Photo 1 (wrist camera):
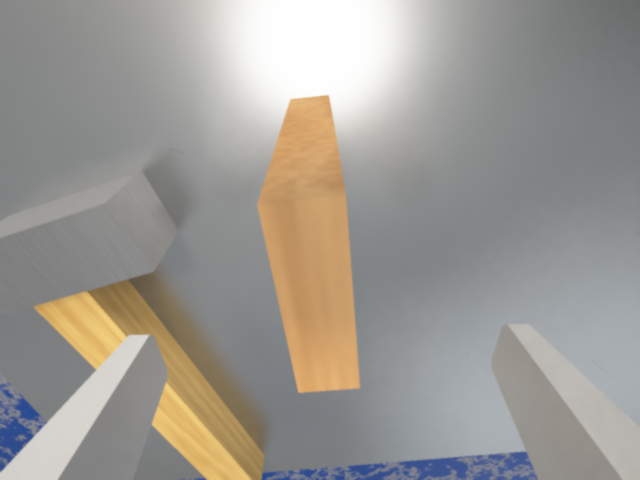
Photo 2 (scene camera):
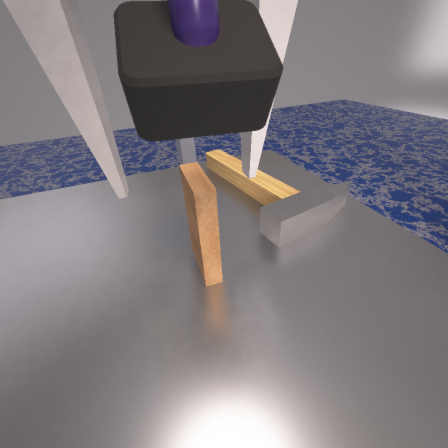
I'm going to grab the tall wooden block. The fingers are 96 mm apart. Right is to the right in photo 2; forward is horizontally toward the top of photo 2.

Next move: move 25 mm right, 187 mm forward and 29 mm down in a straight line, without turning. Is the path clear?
Yes
